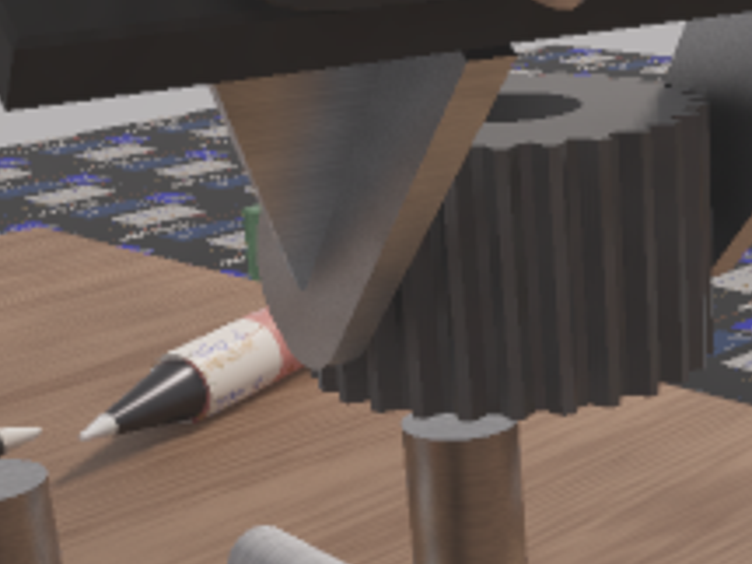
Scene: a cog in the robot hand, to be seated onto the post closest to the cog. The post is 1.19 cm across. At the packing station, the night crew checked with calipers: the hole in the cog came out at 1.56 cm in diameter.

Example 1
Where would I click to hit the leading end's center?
(513, 354)

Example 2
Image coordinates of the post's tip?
(459, 419)

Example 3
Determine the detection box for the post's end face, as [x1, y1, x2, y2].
[401, 400, 517, 440]

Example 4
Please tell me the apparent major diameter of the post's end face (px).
117

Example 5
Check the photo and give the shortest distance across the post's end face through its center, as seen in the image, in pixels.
38

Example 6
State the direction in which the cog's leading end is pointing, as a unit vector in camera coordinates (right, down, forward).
[0.03, 0.93, 0.37]

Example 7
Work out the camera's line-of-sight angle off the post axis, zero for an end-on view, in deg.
71

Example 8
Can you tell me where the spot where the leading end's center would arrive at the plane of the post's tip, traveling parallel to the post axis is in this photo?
(519, 447)

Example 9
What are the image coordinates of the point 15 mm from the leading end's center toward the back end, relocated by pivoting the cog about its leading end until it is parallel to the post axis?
(503, 199)

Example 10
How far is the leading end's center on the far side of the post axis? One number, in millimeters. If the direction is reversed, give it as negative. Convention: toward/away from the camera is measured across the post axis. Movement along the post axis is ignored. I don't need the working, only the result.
-9.4

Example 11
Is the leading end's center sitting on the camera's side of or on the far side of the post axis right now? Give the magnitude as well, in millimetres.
9.4 mm to the camera's side

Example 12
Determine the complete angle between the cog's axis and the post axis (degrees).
0
